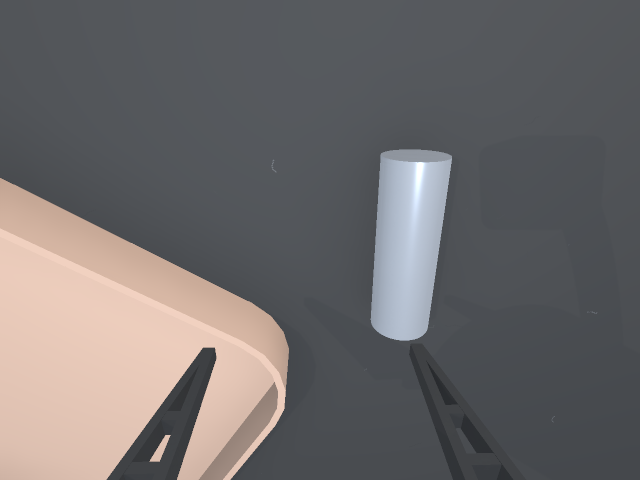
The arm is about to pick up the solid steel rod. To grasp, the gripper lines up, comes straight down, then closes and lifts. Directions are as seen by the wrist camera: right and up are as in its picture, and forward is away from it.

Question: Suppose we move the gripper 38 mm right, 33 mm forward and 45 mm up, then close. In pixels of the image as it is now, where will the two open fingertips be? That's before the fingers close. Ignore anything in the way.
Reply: (331, 220) and (480, 219)

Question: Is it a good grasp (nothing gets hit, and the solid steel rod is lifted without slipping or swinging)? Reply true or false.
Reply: true

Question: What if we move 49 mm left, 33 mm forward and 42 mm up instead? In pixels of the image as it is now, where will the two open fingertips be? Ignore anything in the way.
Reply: (121, 226) and (273, 224)

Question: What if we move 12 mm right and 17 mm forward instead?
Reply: (260, 338) and (429, 335)
